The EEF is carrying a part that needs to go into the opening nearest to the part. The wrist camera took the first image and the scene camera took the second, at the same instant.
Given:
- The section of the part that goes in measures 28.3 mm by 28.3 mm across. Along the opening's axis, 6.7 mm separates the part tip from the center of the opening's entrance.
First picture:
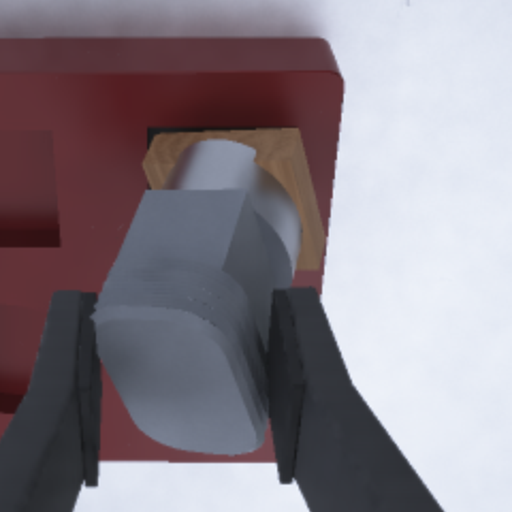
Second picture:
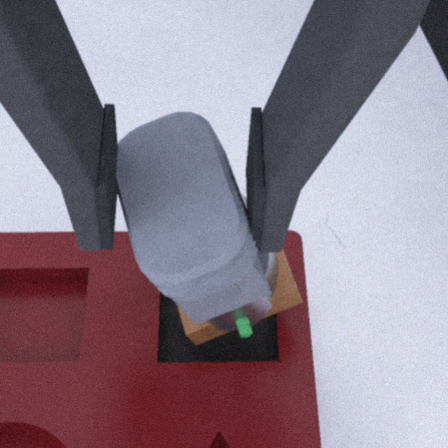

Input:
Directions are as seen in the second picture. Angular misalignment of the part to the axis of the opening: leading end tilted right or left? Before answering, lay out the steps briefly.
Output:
Leading end at x=233, y=276
30 mm back along its center line: x=200, y=228
If it were straight, that would be at x=235, y=198
The difference has a component of 35.0 px left
At about 4.4 px/mm, that's 35.0 / 4.4 = 8.0 mm
Its rear end leans asin(8.0 / 30) = 15° that way, so its leading end points right
Answer: Right
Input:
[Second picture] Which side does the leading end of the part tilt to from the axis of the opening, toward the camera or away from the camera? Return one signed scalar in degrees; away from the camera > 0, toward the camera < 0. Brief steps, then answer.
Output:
Leading end at x=233, y=276
30 mm back along its center line: x=200, y=228
If it were straight, that would be at x=235, y=198
The difference has a component of 24.8 px toward the camera
At about 3.34 px/mm, that's 24.8 / 3.34 = 7.4 mm
Its rear end leans asin(7.4 / 30) = 14° that way, so its leading end points away from the camera
Answer: 14
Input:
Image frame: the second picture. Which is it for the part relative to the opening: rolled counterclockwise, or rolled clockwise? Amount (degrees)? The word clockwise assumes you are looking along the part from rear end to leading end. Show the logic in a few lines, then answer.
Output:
Across its leading end, its midline runs from x=185, y=296 to x=282, y=256
Matched to the opening, that would run from x=183, y=283 to x=285, y=268
So it's rolled about 15° counterclockwise
Answer: Counterclockwise, 15°
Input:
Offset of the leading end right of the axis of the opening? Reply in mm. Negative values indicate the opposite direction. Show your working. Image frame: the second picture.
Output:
Leading end at x=233, y=276, opening at x=217, y=311
Gap along the axis ≈ 6.7 mm
Pushed straight in, it lands at x=233, y=291
Its miss has a component of 15.2 px right
Scale that way ≈ 3.89 px/mm
Offset = 15.2 / 3.89 = 3.9 mm
Answer: 3.9
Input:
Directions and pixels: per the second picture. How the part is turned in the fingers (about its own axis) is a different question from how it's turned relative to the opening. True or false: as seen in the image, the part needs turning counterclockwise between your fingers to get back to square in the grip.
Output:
False
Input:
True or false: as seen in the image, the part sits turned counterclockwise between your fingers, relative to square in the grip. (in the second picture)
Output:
True
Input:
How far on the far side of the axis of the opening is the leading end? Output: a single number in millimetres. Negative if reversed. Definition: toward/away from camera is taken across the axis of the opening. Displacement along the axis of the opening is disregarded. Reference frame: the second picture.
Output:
6.1
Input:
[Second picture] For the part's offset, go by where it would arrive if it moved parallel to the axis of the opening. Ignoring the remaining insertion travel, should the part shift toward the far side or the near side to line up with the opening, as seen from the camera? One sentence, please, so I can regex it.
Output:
It should shift toward the near side.
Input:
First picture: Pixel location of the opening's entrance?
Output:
x=220, y=191
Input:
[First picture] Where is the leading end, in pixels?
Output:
x=243, y=183
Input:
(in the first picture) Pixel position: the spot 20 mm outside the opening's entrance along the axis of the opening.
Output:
x=224, y=247
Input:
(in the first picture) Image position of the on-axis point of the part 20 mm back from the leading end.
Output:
x=219, y=258
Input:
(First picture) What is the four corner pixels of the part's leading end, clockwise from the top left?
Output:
x=161, y=133, x=297, y=127, x=322, y=231, x=196, y=230
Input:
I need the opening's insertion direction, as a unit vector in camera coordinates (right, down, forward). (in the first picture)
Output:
[0.02, -0.52, 0.85]
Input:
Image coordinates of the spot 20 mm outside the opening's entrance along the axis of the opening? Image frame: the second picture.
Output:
x=218, y=263
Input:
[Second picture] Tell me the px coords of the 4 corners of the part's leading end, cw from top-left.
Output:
x=171, y=251, x=266, y=212, x=300, y=302, x=199, y=343
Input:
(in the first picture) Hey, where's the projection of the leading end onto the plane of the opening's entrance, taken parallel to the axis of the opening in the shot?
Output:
x=241, y=166
